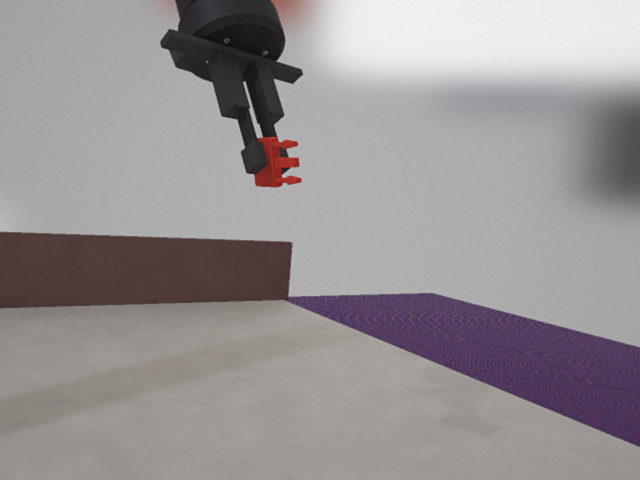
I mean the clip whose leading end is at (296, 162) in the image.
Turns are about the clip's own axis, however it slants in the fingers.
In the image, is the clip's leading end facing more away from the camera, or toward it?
toward

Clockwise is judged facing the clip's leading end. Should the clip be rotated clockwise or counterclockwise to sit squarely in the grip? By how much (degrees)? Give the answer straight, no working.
14° clockwise

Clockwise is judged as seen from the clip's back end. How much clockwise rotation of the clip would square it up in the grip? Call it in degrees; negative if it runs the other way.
-14
